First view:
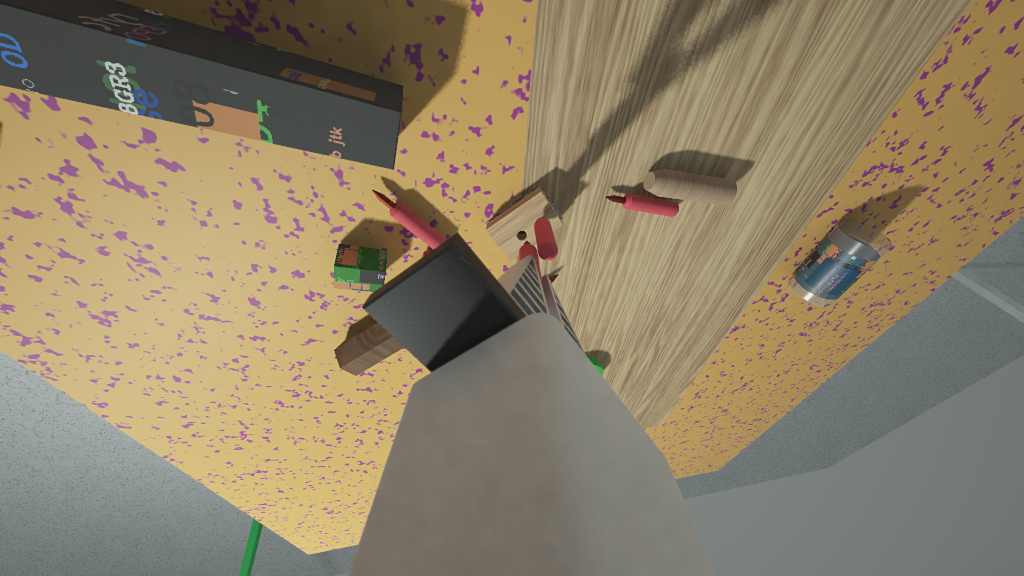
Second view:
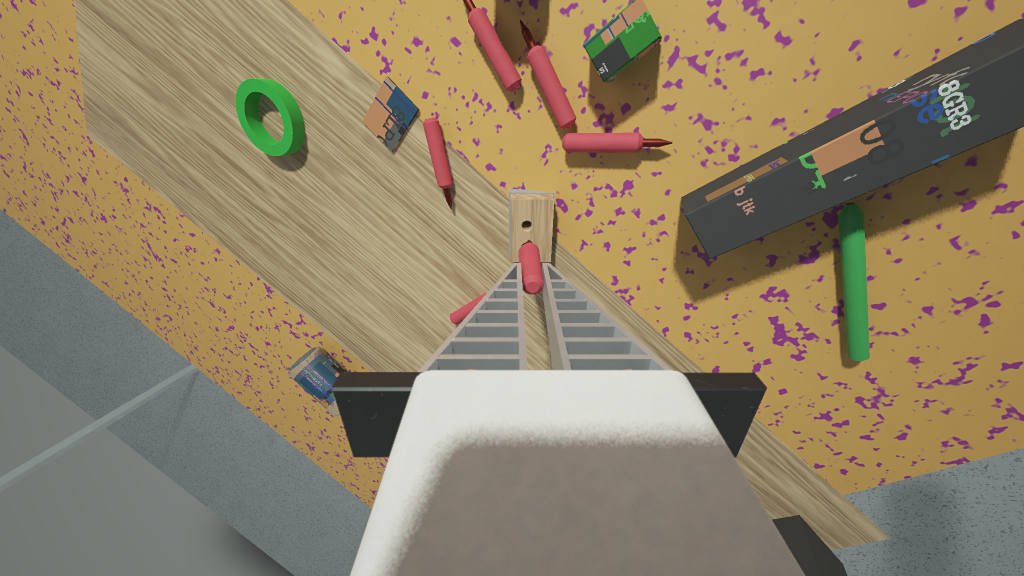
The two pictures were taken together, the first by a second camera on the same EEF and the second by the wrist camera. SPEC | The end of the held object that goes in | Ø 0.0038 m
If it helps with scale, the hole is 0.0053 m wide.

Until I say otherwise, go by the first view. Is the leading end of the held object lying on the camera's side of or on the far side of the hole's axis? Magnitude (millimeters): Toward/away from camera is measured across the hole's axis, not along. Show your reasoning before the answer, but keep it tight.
The first view: leading end at (526, 240), hole at (522, 235)
The second view: leading end at (528, 240), hole at (526, 225)
Let g be the gap along the axis, d the offset away from the first view's camera, and s the offset to the right in the first view
s ≈ 2.1 mm
In the first view it looks 3.1 mm out along the axis: 0.35 g + 0.94 d - 0.01 s = 3.1
In the second view it looks 7.2 mm out along the axis: 0.33 g - 0.56 d + 0.76 s = 7.2
Solving: g = 13.9 mm, d = -1.8 mm
=> 1.8 mm to the camera's side
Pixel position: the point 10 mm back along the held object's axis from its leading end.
(527, 248)
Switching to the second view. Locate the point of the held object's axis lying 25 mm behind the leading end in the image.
(530, 259)
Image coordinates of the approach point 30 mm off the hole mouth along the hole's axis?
(528, 246)
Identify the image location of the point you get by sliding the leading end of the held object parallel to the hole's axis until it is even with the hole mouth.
(528, 230)
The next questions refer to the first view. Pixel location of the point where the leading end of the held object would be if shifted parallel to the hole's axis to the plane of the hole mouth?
(525, 231)
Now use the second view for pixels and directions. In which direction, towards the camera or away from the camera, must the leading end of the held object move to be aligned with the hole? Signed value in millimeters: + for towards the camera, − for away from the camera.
2.8
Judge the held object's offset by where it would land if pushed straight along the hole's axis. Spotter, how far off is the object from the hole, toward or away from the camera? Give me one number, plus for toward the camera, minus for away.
-2.8 mm
